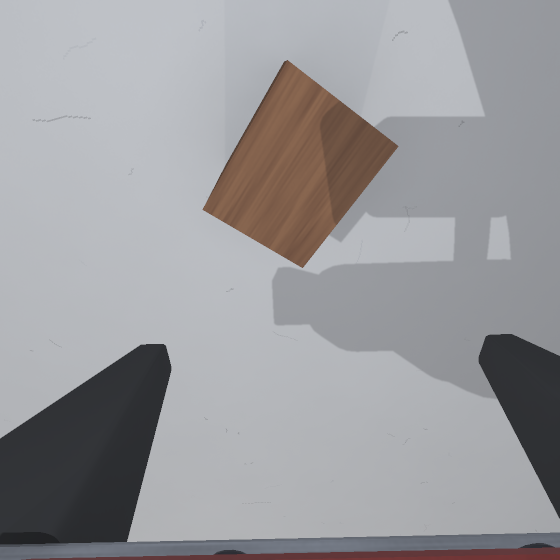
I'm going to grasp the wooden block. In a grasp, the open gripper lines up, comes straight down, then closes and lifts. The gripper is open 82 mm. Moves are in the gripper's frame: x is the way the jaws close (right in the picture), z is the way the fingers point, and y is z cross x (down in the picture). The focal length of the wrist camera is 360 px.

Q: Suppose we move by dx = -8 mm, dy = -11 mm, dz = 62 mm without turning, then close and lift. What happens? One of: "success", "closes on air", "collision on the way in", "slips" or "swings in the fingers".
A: slips
